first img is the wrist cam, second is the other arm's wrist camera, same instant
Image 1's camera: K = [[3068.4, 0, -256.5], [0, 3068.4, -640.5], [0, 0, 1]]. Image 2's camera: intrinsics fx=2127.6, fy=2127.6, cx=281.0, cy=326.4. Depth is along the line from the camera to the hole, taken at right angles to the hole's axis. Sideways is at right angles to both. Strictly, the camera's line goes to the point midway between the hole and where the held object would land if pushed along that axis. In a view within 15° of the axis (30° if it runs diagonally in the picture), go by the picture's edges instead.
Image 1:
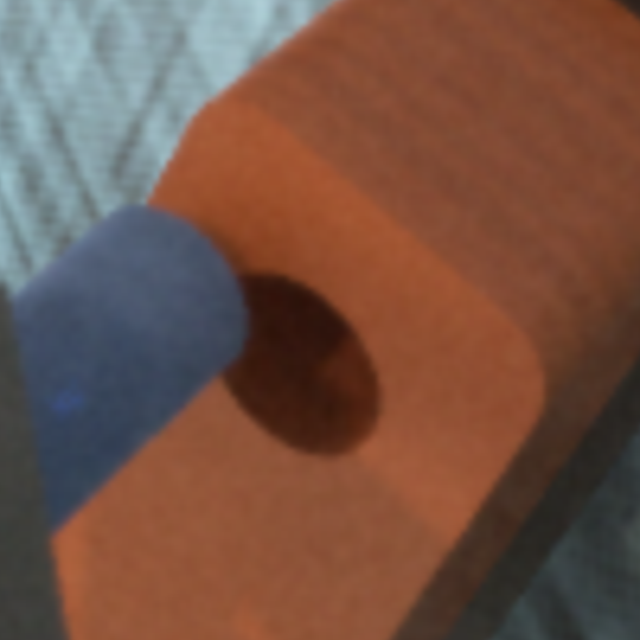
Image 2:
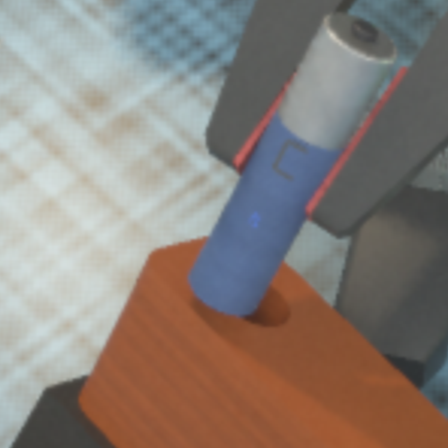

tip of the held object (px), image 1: [170, 286]
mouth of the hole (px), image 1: [292, 364]
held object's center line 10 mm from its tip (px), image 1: [70, 376]
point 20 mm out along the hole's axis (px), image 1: [88, 555]
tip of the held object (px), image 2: [221, 292]
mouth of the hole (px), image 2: [253, 299]
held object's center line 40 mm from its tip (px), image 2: [348, 60]
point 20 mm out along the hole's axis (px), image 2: [311, 191]
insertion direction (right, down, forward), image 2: [-0.41, 0.73, 0.54]
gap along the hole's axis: 2.6 mm
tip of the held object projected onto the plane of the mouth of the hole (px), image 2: [214, 306]
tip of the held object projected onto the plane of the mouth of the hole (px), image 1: [195, 264]
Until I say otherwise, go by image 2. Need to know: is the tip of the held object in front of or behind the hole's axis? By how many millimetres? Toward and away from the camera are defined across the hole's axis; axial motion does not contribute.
in front, 6.1 mm
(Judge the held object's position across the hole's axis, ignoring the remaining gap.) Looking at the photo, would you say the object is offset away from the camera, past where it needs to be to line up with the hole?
No
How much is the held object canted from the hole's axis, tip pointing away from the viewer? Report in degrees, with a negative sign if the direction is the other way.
-1
